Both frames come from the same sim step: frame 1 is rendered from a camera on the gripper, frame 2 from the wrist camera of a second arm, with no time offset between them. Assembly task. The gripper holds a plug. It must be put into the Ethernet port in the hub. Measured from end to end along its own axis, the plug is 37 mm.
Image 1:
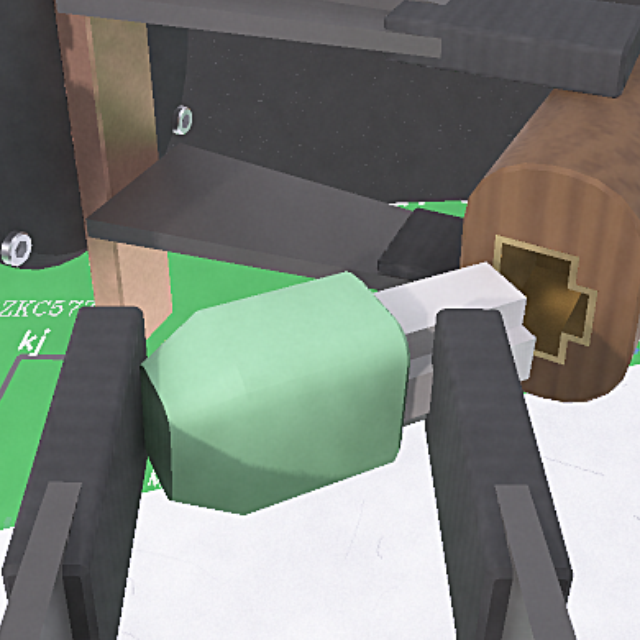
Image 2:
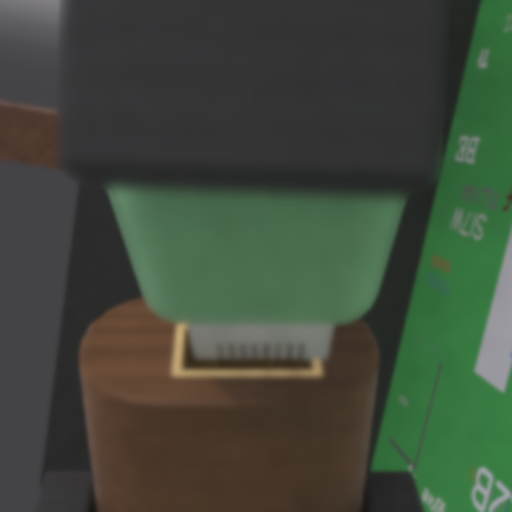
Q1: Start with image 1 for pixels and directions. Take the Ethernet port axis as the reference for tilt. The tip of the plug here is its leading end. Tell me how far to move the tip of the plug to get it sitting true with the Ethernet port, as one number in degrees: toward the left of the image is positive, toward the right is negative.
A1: 33°
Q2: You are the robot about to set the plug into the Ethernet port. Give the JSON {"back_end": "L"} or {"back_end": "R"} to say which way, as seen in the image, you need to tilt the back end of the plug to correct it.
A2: {"back_end": "R"}
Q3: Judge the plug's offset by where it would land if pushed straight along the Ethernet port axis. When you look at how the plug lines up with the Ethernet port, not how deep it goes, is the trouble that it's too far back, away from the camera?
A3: Yes
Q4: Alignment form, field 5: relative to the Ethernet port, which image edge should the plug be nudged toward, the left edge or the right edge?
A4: Right edge
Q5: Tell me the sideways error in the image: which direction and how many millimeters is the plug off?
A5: Left, 1.3 mm
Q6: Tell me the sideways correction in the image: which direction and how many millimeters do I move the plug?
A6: Right, 1.3 mm
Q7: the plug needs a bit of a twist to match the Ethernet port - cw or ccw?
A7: ccw
